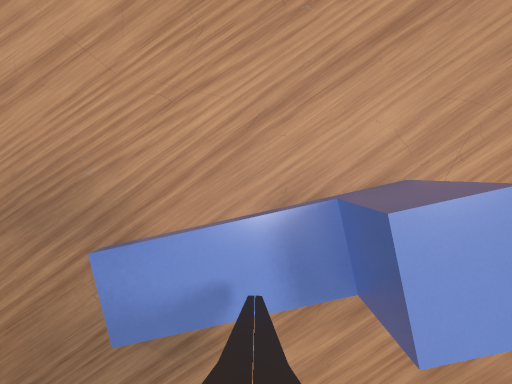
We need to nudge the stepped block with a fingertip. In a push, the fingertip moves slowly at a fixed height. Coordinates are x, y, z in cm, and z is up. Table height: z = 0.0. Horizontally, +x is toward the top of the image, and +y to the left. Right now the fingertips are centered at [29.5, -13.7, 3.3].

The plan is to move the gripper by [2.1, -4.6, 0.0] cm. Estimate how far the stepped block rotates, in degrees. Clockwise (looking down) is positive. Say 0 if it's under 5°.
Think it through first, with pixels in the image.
The push goes from [254, 306] to [391, 244].
In the image, it goes mostly right.
The center of mass is at [333, 258]. Projected to the push's height, it's at [340, 266].
The push's line passes through the center of mass.
Pushing right, through the center of mass, slides it with almost no turn.
Answer: 0

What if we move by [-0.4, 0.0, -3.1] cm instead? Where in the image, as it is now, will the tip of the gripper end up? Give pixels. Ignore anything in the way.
[256, 285]

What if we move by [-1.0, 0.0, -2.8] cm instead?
[255, 302]

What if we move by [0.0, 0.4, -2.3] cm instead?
[245, 283]

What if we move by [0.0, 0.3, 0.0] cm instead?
[244, 306]

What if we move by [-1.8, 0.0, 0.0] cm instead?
[254, 356]

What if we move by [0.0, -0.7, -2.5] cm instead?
[271, 282]
